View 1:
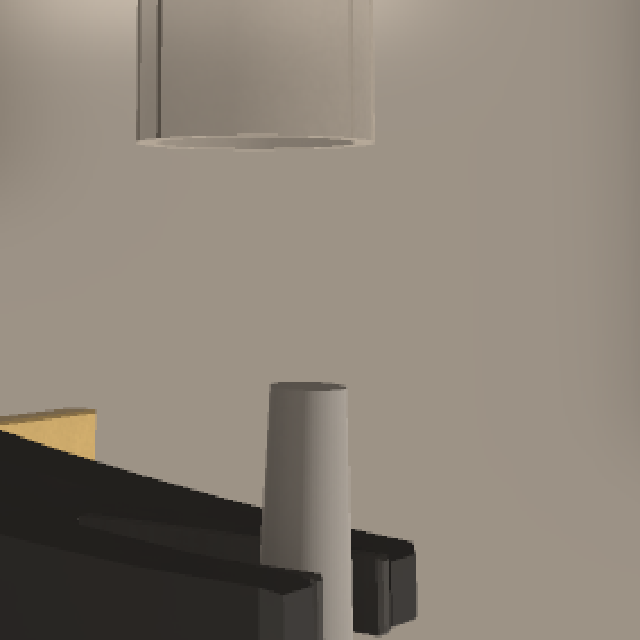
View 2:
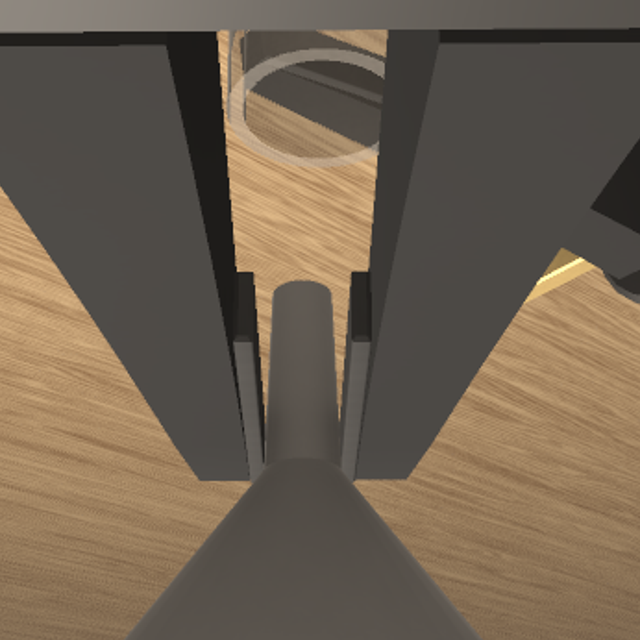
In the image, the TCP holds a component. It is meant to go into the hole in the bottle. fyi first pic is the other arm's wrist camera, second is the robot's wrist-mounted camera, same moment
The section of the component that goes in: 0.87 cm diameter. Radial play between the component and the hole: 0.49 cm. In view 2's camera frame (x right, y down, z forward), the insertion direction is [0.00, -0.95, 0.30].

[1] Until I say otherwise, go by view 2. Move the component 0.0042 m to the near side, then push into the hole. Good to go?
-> Yes. It's already straight, so go ahead.
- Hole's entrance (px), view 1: [255, 143]
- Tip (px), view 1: [308, 386]
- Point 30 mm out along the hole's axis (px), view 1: [256, 478]
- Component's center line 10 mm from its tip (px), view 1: [306, 501]
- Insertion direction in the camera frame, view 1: [0.00, -0.99, 0.16]
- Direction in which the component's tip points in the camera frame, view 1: [0.03, -0.99, 0.15]
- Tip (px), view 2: [302, 295]
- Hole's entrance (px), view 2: [320, 112]
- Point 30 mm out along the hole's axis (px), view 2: [322, 342]
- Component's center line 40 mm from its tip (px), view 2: [302, 629]
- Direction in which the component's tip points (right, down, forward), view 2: [0.00, -0.94, 0.33]
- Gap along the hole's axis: 0.0219 m
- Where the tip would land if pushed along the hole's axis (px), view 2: [302, 134]
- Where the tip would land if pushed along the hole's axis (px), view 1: [306, 142]
